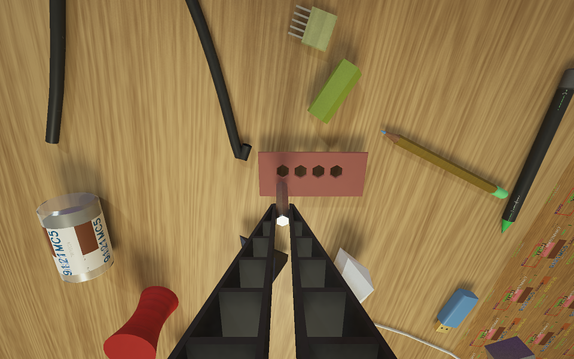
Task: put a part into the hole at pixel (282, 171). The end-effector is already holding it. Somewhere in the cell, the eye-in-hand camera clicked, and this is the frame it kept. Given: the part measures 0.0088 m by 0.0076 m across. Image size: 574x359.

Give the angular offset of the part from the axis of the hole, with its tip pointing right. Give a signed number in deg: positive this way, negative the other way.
-1

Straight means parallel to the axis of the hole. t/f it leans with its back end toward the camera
false

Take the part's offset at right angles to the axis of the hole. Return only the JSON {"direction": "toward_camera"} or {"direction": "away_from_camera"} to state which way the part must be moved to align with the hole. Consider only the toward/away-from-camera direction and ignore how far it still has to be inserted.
{"direction": "toward_camera"}
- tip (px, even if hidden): (281, 186)
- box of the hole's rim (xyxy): [276, 165, 288, 177]
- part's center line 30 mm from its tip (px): (282, 212)
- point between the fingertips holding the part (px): (282, 208)
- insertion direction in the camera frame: [0.00, -0.36, 0.93]
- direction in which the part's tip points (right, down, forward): [-0.02, -0.48, 0.88]
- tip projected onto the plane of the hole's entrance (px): (281, 185)
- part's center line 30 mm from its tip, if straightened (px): (281, 206)
